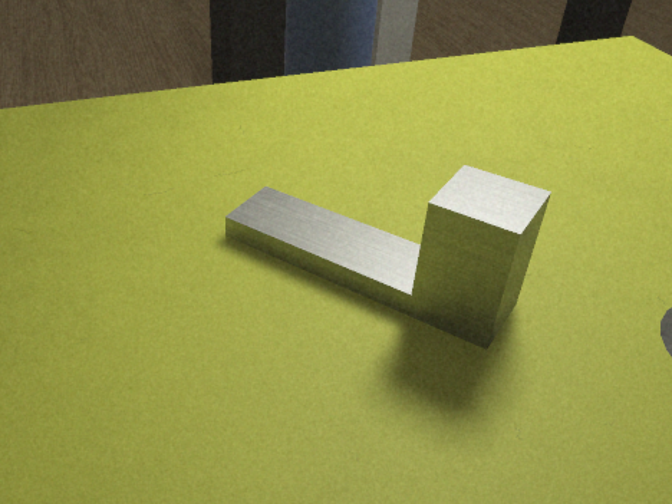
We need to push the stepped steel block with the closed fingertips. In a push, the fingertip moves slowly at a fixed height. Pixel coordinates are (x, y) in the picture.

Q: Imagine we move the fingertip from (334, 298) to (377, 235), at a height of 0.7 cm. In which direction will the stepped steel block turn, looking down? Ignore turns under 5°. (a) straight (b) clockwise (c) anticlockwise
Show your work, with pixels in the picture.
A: In the picture, it goes mostly up.
The center of mass is at (418, 252). Projected to the push's height, it's at (413, 277).
The push's line passes left of the center of mass.
Pushing up, left of the center of mass, turns it clockwise.
Answer: b
